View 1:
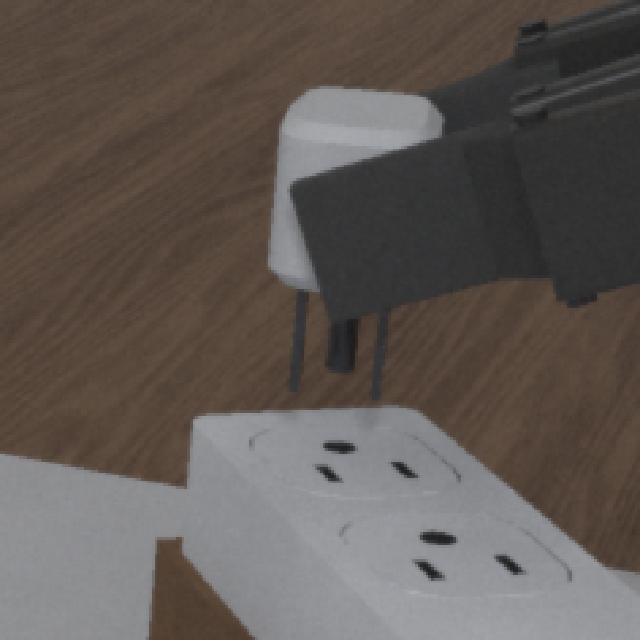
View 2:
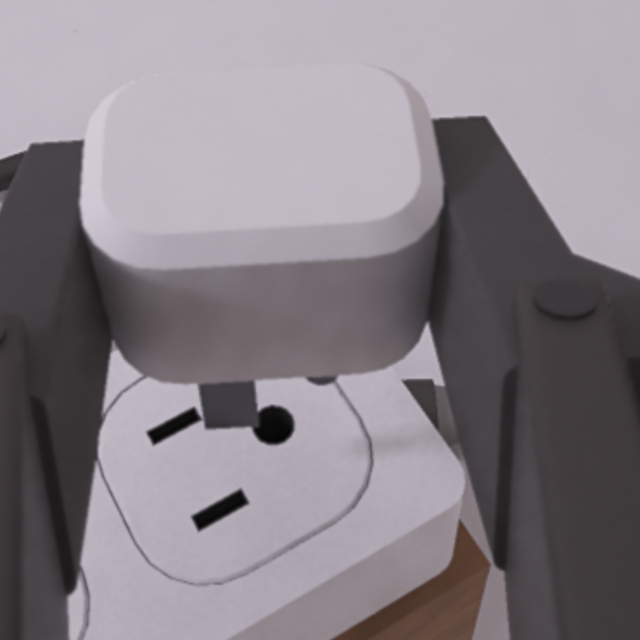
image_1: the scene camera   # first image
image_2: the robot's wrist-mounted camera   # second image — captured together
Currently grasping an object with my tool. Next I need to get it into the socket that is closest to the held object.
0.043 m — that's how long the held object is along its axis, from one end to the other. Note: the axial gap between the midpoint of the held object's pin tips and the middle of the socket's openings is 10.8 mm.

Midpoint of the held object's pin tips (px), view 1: (337, 380)
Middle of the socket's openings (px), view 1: (353, 460)
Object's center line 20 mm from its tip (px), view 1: (349, 257)
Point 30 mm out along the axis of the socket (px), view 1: (374, 276)
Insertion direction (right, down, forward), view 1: [-0.06, 0.90, 0.42]
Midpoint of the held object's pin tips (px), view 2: (272, 372)
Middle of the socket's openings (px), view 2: (232, 447)
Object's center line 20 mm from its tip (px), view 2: (267, 281)
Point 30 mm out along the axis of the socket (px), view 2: (209, 324)
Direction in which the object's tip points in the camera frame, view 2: [0.05, 0.65, 0.76]
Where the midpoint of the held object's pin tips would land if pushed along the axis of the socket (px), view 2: (277, 413)
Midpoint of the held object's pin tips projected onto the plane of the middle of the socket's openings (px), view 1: (330, 444)
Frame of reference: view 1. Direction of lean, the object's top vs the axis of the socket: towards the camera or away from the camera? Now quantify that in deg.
1° away
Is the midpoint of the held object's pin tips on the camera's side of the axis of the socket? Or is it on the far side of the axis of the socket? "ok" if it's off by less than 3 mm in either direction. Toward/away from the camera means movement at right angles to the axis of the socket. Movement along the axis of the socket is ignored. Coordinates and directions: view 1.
Far side
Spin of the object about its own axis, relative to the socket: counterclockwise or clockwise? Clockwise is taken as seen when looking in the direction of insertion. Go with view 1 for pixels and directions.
Clockwise
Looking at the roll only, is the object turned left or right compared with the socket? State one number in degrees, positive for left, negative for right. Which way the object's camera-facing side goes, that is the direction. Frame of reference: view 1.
26
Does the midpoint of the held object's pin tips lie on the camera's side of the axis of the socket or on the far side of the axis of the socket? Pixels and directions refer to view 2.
Far side
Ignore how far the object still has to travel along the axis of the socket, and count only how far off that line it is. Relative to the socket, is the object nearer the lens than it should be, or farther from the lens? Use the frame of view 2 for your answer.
Farther
